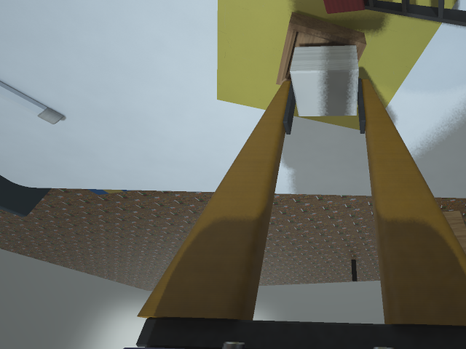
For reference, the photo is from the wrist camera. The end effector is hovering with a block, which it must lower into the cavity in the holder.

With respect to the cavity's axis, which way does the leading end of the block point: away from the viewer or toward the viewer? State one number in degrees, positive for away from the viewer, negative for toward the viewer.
-2.2

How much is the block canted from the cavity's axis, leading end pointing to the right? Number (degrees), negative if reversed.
0.6

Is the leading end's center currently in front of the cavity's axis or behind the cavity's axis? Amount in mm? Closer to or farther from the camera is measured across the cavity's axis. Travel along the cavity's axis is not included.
behind, 0.9 mm

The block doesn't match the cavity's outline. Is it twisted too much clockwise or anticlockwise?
anticlockwise

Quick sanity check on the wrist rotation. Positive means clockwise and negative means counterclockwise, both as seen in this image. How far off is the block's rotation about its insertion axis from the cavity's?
-20.0°

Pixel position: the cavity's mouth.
(318, 65)

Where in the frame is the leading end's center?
(327, 69)

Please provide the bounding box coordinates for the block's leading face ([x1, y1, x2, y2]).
[296, 45, 354, 89]

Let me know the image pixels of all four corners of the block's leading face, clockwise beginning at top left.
(296, 47), (354, 45), (353, 88), (303, 89)

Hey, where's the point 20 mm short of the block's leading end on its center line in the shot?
(326, 90)

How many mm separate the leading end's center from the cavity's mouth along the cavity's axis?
2.3 mm

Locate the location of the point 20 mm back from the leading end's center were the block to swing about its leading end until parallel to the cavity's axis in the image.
(326, 89)

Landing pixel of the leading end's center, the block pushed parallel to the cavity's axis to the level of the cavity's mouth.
(327, 67)

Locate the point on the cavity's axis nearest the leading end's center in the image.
(318, 67)
